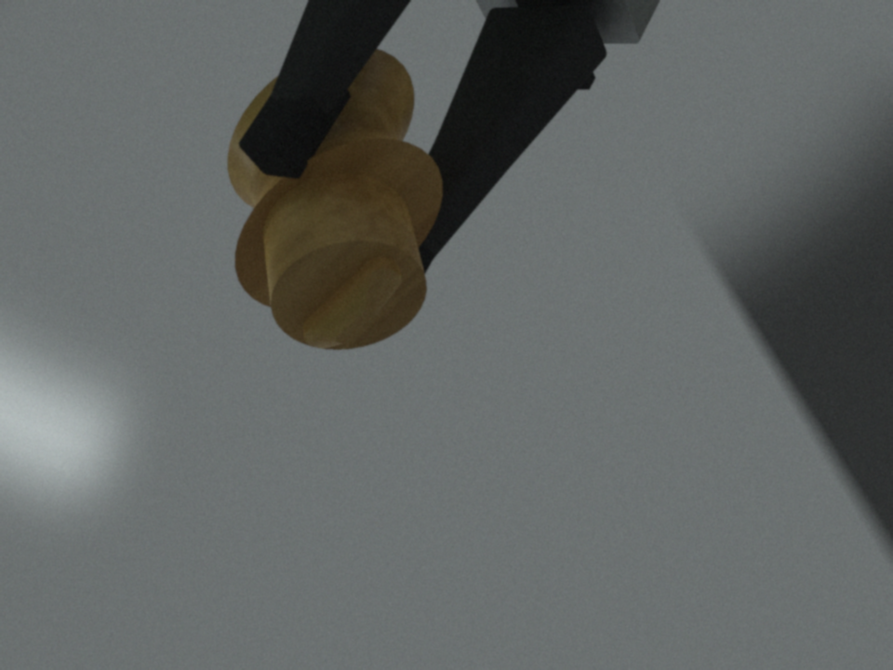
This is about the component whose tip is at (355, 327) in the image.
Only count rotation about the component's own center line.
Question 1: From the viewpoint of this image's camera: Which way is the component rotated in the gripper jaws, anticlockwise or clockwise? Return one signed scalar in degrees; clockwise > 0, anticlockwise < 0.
-20
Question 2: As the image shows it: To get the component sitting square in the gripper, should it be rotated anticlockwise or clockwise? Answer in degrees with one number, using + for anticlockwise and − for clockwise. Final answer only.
-20
